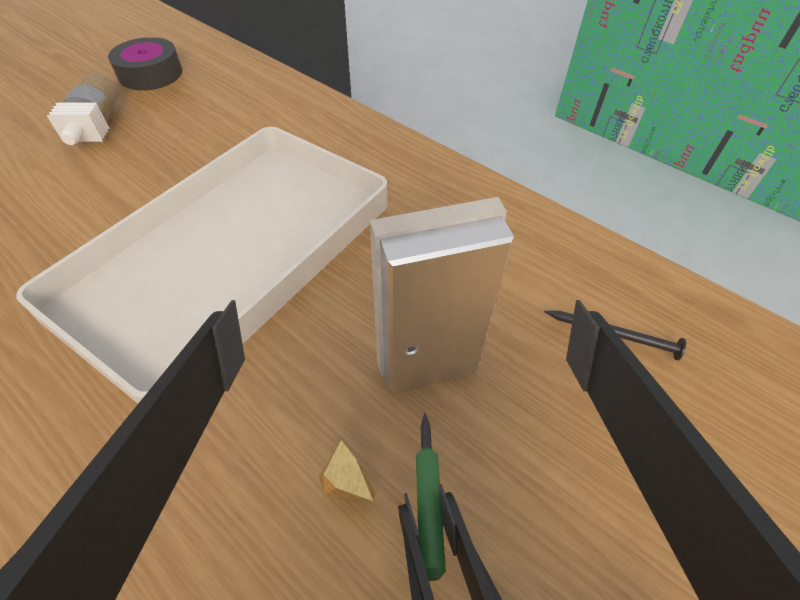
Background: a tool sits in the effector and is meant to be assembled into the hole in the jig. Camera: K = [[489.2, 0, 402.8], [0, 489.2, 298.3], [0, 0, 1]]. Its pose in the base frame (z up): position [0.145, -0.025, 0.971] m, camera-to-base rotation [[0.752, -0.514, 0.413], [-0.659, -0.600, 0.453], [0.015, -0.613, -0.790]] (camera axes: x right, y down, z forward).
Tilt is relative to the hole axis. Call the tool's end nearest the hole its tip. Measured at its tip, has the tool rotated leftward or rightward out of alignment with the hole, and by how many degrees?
Rightward, 13.6°
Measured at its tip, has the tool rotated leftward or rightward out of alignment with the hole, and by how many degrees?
Rightward, 13.6°
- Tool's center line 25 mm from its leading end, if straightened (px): (447, 479)
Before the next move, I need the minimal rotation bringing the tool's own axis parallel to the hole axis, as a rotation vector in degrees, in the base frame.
[6, -3, 15]
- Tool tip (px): (424, 413)
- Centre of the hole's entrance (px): (411, 350)
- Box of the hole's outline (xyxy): [406, 347, 417, 353]
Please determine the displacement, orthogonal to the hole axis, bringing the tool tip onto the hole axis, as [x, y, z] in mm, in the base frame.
[2.8, -1.4, -0.8]
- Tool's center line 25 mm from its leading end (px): (428, 479)
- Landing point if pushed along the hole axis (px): (404, 351)
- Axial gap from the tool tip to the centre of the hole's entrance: 27.5 mm
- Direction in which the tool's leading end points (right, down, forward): [-0.01, -0.72, 0.70]
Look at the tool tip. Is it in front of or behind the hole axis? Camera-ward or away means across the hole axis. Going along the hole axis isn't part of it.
In front
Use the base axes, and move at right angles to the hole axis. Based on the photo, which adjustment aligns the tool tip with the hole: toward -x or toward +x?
+x
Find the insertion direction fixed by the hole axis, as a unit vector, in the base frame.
[0.43, 0.90, 0.00]
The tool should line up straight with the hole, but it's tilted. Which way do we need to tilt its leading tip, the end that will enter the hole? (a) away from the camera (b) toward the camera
b
